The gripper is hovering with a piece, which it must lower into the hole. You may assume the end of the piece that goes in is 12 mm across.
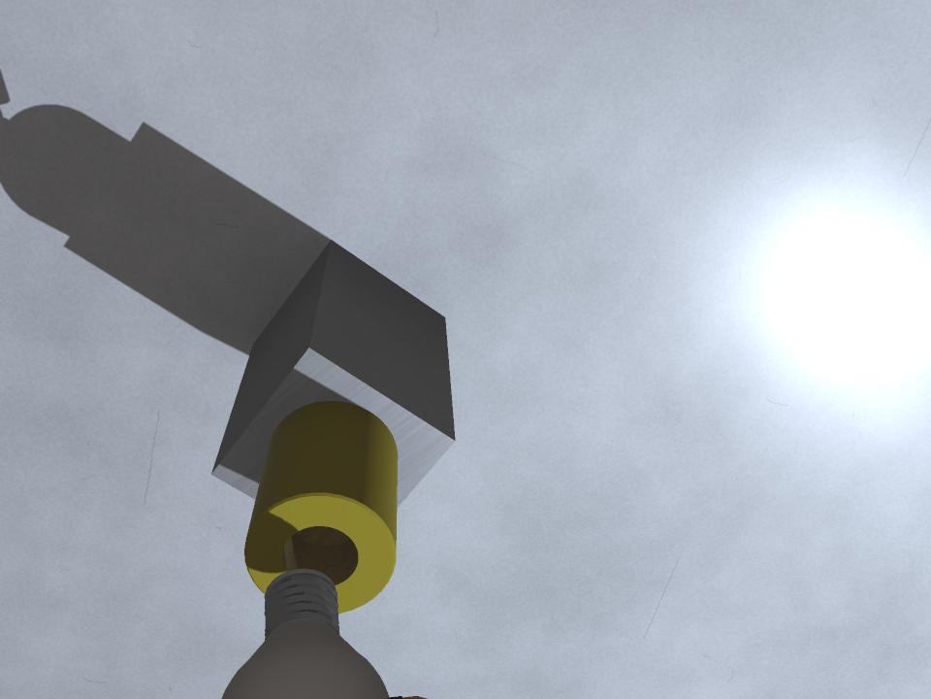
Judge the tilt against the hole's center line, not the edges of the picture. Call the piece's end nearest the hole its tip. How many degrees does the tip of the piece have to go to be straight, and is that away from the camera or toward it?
4°, away from the camera
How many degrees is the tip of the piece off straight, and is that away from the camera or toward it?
4°, toward the camera
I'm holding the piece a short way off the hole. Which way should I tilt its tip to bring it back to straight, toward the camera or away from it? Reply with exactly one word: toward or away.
away
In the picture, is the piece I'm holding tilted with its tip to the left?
Yes
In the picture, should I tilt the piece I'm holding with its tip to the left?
No
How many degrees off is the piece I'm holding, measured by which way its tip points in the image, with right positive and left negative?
-7°
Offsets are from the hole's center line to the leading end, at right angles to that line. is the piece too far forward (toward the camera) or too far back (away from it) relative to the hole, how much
too far back, 1.5 mm
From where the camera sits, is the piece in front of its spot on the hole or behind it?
behind
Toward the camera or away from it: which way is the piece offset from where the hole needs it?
Away
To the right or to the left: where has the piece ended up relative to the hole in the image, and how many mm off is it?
To the left, 2.4 mm
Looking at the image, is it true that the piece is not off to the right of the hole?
Yes
